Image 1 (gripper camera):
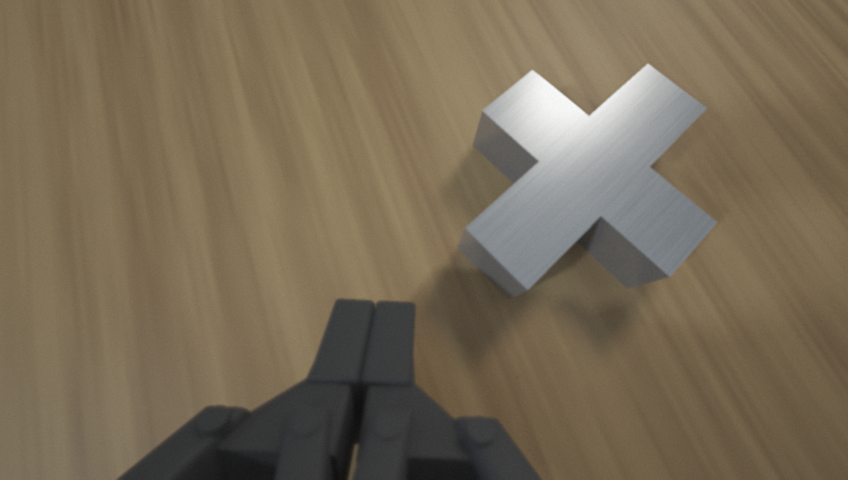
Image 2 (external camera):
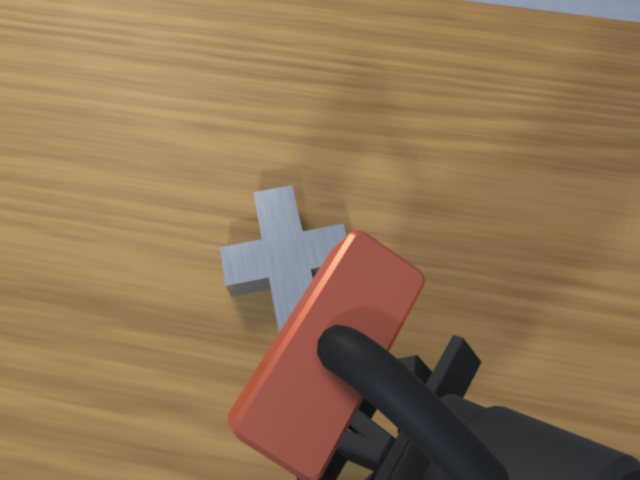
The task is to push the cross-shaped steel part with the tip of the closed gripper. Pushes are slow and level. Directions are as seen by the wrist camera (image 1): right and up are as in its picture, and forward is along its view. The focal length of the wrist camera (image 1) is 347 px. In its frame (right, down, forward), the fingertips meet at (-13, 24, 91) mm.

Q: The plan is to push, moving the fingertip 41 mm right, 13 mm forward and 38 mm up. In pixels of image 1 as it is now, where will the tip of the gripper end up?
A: (517, 192)

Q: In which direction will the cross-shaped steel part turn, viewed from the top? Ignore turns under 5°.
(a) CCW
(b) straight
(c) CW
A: c
